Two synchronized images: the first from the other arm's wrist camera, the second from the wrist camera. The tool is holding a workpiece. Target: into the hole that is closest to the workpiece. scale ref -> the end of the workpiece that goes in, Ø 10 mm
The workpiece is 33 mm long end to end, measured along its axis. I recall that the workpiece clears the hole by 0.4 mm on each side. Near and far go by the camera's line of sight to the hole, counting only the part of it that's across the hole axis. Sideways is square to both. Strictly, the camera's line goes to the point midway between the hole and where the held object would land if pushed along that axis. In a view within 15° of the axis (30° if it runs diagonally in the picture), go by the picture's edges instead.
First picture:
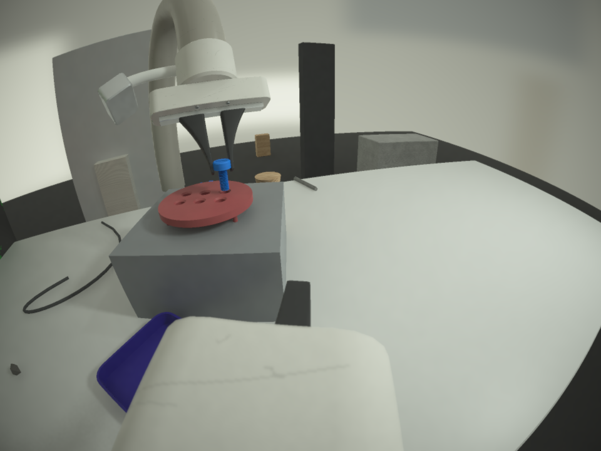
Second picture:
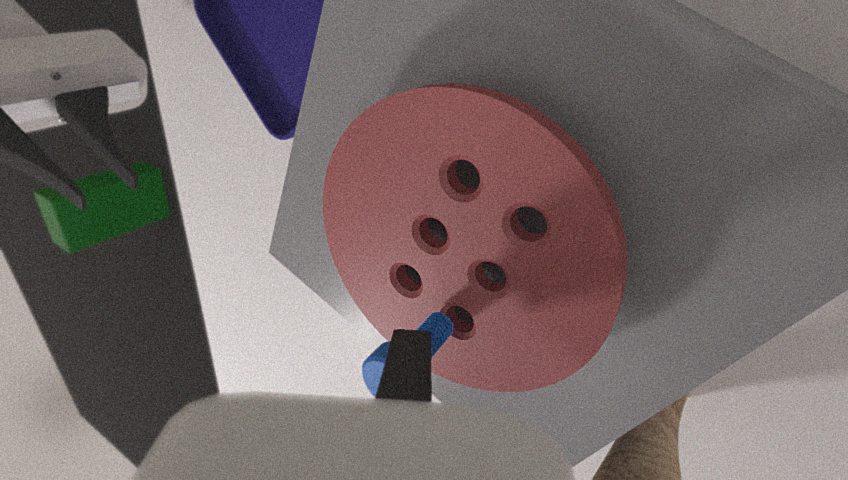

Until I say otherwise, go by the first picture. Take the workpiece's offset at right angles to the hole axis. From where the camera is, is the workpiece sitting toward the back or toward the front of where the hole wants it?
front
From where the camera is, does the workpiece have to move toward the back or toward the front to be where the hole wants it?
back
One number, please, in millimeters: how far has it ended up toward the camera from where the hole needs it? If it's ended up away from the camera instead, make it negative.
+4.1 mm
